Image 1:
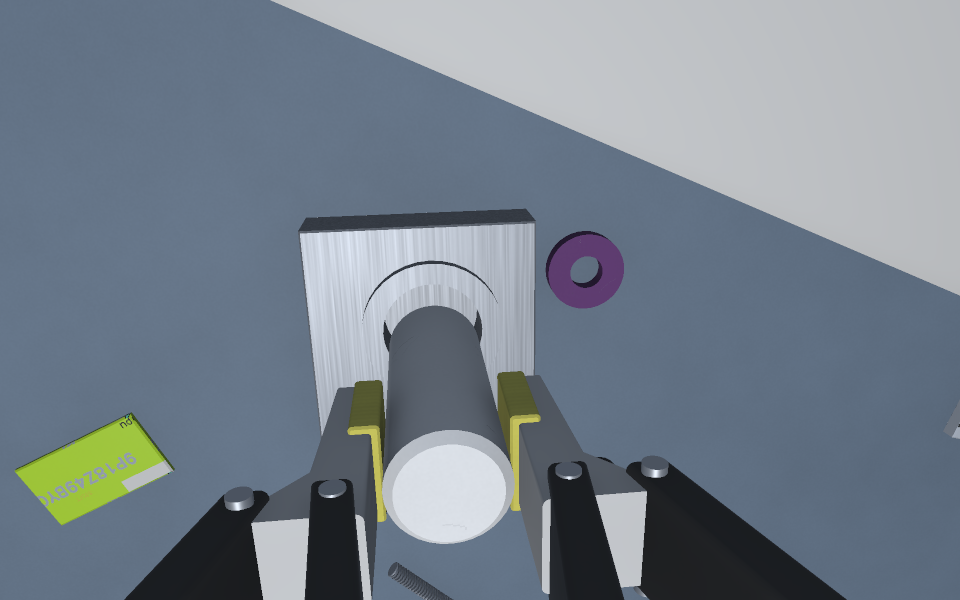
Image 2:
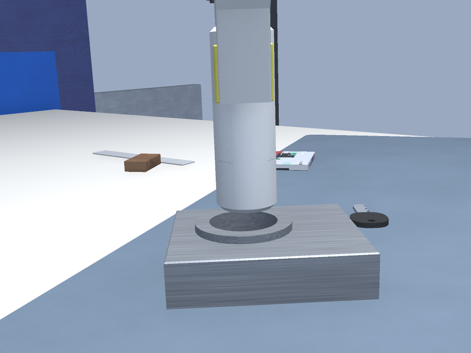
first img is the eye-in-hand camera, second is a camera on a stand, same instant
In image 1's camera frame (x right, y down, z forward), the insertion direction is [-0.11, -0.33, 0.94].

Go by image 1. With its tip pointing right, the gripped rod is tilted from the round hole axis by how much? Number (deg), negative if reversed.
0.2
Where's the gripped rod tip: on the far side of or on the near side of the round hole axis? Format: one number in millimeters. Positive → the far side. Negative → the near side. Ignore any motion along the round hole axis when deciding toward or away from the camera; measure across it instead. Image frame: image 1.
1.7
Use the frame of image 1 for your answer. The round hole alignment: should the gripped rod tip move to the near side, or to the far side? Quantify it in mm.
1.7 mm to the near side
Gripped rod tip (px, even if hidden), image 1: (434, 345)
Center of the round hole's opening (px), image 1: (433, 331)
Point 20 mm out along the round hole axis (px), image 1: (436, 357)
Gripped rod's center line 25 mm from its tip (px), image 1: (438, 381)
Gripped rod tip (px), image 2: (246, 205)
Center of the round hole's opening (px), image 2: (243, 220)
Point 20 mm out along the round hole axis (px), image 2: (242, 176)
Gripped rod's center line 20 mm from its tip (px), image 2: (245, 160)
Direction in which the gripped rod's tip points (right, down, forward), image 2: [0.03, 0.97, 0.22]
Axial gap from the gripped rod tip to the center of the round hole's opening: 6.6 mm
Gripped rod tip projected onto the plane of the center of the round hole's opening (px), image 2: (247, 220)
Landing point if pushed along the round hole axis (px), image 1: (433, 336)
